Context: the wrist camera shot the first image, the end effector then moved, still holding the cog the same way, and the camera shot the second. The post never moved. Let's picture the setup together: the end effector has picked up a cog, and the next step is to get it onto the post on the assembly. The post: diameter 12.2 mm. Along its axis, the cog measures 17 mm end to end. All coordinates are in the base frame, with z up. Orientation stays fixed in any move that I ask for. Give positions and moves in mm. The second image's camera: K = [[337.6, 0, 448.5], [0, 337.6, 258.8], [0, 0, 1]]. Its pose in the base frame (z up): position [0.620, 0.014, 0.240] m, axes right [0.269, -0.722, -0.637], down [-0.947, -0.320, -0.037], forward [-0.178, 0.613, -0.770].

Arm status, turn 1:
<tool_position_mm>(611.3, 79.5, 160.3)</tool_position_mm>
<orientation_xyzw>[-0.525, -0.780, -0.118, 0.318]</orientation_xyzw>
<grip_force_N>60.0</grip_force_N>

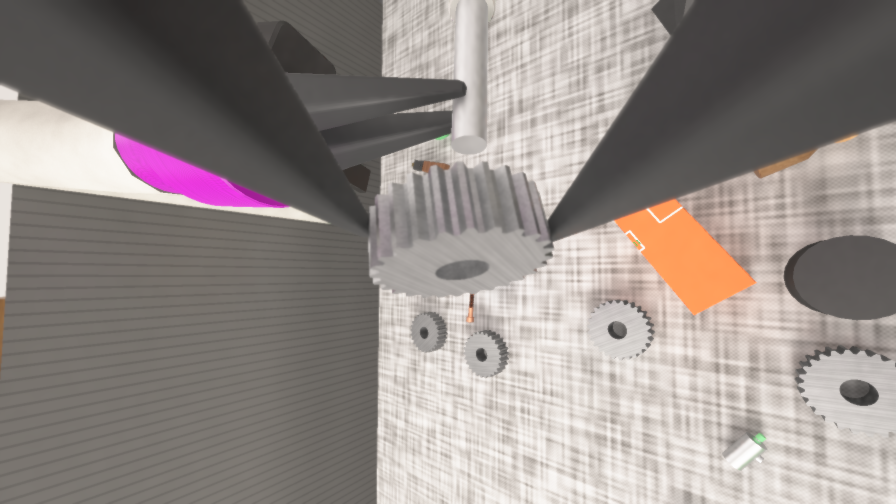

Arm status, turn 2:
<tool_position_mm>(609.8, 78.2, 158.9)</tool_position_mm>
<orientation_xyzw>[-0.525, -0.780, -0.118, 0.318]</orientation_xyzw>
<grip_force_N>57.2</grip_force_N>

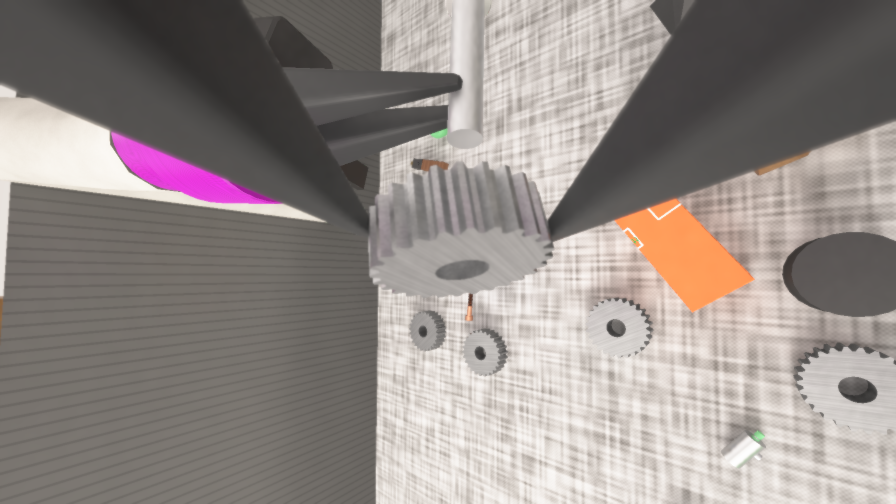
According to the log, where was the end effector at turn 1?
(611.3, 79.5, 160.3)
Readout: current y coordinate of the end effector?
78.2 mm
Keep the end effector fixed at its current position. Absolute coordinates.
(609.8, 78.2, 158.9)
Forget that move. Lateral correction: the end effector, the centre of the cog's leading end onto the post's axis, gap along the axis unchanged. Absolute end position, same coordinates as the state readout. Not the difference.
(607.5, 80.3, 151.1)
